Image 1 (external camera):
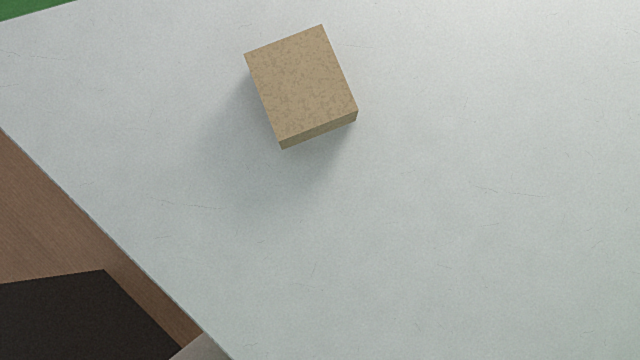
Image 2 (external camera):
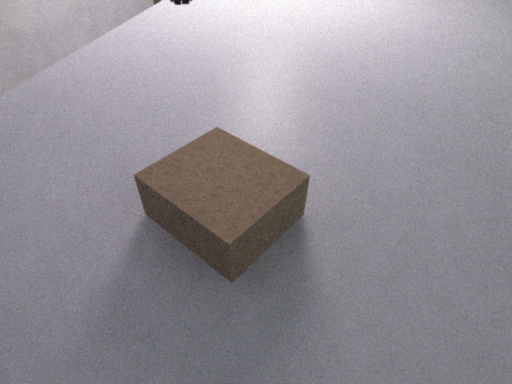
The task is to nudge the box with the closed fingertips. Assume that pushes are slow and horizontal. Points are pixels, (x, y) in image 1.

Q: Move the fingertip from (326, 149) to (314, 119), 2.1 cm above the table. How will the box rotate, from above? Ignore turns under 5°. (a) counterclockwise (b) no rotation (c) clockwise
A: b
